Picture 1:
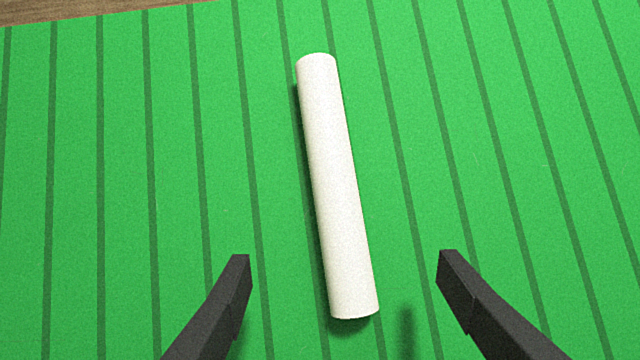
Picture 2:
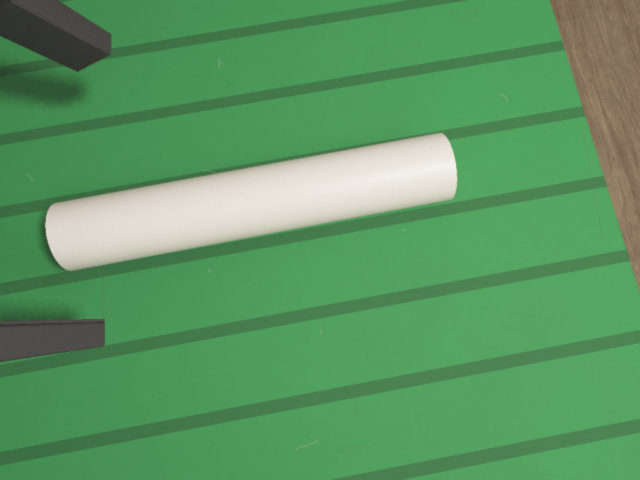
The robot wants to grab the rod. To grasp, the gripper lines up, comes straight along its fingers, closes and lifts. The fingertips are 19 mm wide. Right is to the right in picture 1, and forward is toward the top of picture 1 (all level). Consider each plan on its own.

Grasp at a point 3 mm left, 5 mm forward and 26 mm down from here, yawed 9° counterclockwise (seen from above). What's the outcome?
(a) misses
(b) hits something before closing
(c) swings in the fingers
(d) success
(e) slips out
e

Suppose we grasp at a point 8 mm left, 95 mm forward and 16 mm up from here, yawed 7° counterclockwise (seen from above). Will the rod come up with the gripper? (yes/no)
no

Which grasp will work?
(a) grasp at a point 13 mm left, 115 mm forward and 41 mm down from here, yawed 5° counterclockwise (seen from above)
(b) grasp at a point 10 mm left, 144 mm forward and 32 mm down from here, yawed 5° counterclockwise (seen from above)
(a)

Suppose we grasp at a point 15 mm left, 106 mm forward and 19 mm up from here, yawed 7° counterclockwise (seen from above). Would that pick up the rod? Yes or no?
No

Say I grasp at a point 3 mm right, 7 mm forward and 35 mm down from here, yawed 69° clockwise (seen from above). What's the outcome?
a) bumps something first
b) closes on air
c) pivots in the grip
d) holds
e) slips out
a

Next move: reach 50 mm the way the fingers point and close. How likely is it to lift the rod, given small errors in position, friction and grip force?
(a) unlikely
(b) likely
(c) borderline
b

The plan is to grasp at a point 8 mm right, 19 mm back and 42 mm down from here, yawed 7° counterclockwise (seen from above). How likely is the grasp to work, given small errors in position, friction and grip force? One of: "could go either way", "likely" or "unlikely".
likely

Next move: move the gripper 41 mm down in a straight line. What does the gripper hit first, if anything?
Nothing

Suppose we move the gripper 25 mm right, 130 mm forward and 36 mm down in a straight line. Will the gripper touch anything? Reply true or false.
true

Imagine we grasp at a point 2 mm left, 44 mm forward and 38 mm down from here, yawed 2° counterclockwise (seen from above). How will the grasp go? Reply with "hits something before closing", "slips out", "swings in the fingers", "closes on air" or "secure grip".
secure grip
